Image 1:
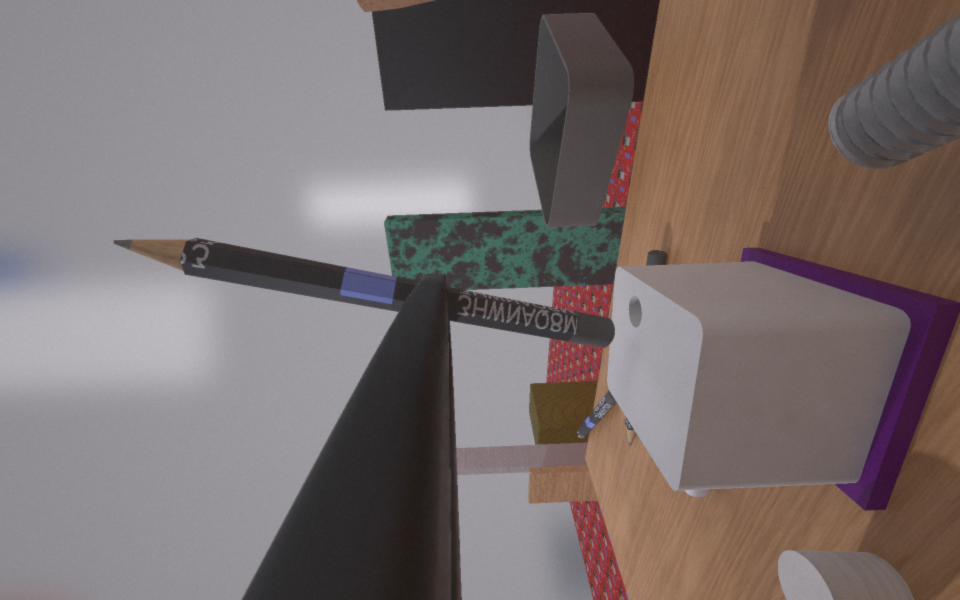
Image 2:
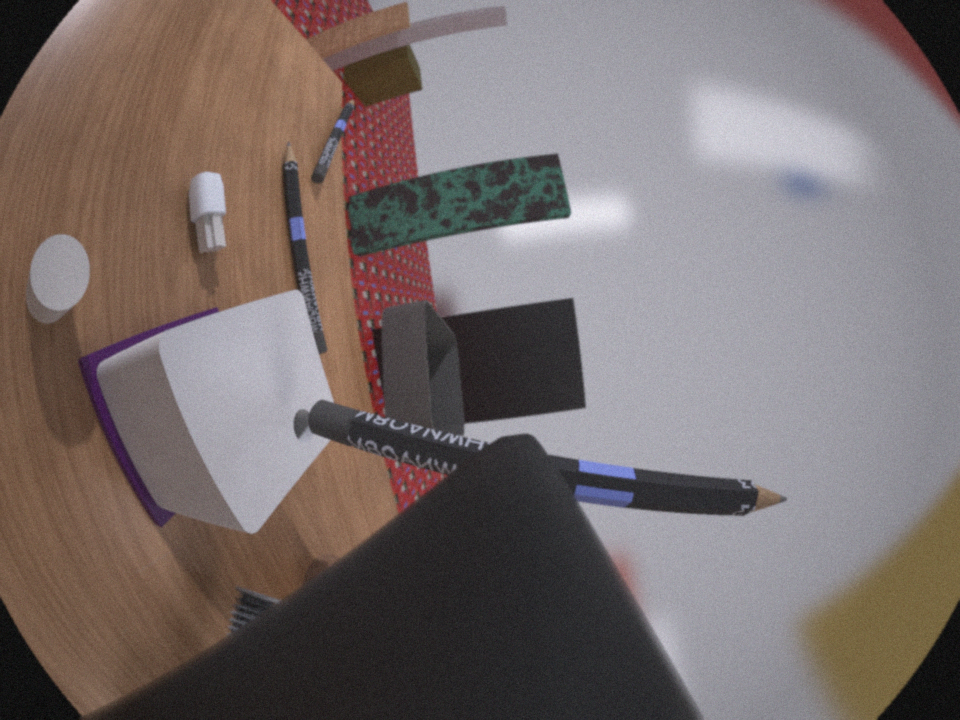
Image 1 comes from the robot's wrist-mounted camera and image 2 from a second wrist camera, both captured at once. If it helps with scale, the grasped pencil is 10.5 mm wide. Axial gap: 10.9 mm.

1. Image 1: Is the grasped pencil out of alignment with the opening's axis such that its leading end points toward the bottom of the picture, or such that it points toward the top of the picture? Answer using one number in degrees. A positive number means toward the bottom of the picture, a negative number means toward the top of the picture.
12

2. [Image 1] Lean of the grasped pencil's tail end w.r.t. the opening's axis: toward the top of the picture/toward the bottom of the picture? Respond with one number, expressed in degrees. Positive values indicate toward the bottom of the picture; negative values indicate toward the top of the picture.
-12

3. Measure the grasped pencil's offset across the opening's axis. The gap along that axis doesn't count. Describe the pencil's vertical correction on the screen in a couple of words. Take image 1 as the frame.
Move it up

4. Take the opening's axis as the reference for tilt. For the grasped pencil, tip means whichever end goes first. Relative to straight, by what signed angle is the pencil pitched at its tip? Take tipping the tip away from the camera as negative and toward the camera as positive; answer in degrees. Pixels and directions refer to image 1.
-14°

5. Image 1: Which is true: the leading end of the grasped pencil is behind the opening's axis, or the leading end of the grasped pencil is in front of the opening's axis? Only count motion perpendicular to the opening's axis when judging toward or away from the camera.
in front
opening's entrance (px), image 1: (635, 311)
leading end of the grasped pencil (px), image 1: (607, 333)
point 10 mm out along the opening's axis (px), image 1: (606, 312)
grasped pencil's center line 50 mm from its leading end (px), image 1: (467, 307)
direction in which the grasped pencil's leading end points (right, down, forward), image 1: [0.96, 0.18, 0.23]
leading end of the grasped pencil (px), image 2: (316, 416)
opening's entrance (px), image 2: (304, 426)
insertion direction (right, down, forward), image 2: [-0.98, 0.14, 0.12]
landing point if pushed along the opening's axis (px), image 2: (289, 418)
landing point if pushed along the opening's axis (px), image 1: (639, 331)

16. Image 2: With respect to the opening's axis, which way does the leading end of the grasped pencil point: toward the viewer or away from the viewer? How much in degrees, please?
away, 1 degree
